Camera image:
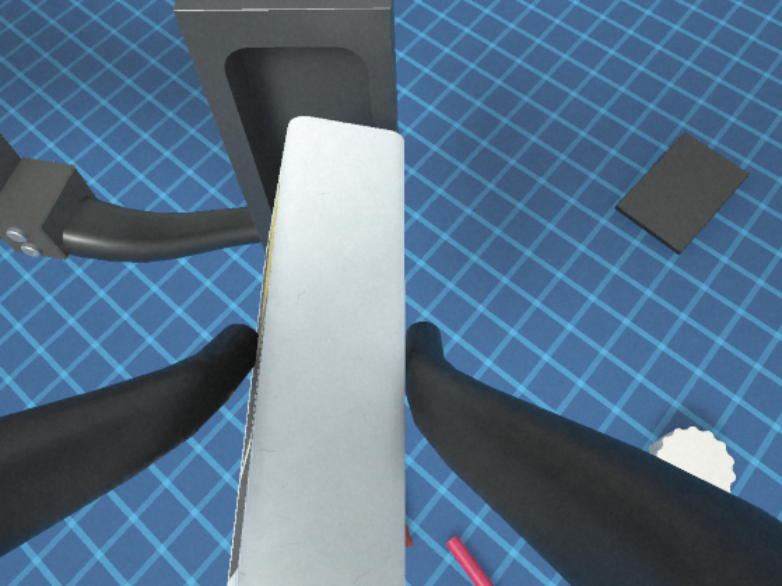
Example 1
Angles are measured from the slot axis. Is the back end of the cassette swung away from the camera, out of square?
Yes
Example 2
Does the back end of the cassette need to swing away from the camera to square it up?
No
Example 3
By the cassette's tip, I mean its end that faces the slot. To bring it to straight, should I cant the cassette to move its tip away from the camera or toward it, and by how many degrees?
Tip away from the camera, 2°
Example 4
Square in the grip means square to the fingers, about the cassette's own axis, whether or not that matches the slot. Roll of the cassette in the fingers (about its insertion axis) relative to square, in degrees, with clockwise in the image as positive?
16°
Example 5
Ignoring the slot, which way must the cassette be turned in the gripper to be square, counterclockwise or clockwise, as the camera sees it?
It must be turned counterclockwise in the gripper.
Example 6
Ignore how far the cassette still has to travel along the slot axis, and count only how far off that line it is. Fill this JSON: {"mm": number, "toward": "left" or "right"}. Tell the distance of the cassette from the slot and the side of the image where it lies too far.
{"mm": 3, "toward": "right"}
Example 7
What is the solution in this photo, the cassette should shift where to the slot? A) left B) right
A
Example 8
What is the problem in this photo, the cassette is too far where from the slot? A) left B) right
B
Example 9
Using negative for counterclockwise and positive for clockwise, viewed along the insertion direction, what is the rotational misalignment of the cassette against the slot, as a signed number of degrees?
+16°
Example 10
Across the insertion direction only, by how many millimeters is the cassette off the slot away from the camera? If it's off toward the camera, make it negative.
+2 mm
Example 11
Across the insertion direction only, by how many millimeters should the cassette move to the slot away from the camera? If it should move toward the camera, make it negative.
-2 mm
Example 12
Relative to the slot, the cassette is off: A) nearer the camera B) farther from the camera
B
